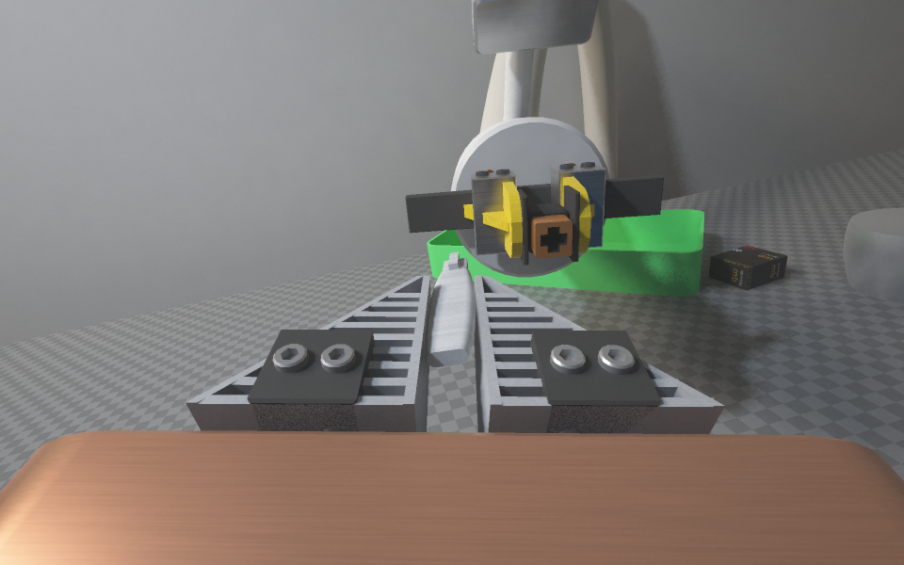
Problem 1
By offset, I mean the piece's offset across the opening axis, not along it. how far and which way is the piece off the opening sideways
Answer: 31.4 mm left

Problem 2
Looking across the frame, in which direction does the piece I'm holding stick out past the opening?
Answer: To the left.

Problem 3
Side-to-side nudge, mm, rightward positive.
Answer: 31.4 mm

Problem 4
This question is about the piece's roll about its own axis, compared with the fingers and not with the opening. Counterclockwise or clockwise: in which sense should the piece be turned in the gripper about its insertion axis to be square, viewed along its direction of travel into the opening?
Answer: Clockwise

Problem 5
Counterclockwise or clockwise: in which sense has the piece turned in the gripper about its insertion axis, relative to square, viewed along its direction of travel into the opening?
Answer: Counterclockwise

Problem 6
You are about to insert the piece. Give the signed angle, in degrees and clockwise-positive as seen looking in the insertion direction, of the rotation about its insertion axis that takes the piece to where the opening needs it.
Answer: +6°
